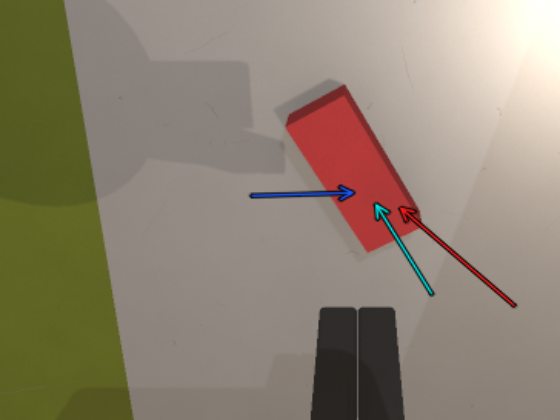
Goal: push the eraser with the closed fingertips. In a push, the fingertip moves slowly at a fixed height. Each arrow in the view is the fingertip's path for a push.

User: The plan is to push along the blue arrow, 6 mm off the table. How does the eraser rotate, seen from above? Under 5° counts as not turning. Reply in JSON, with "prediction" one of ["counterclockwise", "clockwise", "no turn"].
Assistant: {"prediction": "counterclockwise"}

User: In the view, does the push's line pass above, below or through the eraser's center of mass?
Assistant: Below it

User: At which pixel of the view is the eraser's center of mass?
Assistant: (356, 171)

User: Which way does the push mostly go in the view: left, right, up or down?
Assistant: right

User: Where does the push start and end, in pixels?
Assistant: From (251, 195) to (352, 192)
